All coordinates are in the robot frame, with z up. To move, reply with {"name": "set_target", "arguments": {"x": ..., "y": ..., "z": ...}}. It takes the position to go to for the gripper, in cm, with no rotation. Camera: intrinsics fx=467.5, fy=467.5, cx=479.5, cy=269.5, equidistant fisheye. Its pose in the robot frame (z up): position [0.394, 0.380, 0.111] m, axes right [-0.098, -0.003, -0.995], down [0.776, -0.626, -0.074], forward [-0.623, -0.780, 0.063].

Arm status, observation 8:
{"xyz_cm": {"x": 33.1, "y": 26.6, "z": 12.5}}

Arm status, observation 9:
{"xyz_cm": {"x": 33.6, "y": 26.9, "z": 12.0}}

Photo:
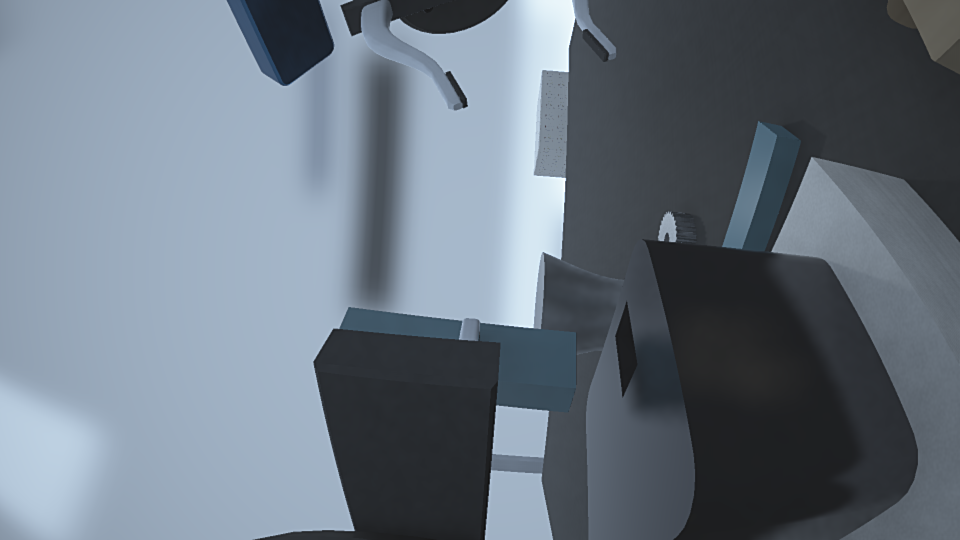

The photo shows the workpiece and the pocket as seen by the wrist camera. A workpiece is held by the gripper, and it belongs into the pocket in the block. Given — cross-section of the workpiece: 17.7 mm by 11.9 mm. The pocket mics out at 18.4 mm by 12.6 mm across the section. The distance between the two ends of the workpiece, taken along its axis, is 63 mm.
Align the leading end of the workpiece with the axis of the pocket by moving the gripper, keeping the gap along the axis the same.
{"name": "set_target", "arguments": {"x": 34.0, "y": 29.0, "z": 12.0}}

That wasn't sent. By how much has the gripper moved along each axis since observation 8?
{"x": 0.5, "y": 0.3, "z": -0.5}
